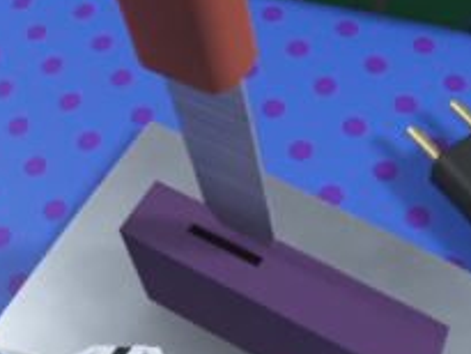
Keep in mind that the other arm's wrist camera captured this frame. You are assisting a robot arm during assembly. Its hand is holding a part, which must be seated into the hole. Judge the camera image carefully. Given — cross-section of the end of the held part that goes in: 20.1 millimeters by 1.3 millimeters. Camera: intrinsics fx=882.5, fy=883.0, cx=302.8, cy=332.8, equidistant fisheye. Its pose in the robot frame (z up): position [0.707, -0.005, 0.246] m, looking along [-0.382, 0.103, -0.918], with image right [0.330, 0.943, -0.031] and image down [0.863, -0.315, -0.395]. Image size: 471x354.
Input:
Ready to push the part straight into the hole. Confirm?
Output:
Not yet. Tilt the part's rear end 3° right, pivoting on its bottom. Shift the part 5.6 mm left. Then push it straight in.
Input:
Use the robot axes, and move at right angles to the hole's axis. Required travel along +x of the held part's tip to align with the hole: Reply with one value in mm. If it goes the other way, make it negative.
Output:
-0.8
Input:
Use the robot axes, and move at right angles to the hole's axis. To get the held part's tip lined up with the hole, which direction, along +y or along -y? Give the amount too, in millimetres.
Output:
5.5 mm -y
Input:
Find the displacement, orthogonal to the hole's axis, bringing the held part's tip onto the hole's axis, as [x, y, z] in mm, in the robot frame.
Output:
[-0.8, -5.5, 0.0]
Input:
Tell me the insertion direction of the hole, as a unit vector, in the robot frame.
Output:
[0.00, 0.00, -1.00]
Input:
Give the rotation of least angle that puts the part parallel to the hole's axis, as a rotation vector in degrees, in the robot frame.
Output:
[-2, 1, 0]
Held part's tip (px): x=244, y=235
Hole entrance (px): x=224, y=244
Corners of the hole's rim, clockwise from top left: x=192, y=222, x=263, y=258, x=257, y=267, x=186, y=231
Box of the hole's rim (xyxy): [186, 222, 263, 267]
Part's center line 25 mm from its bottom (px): x=230, y=181
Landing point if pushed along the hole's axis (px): x=245, y=240
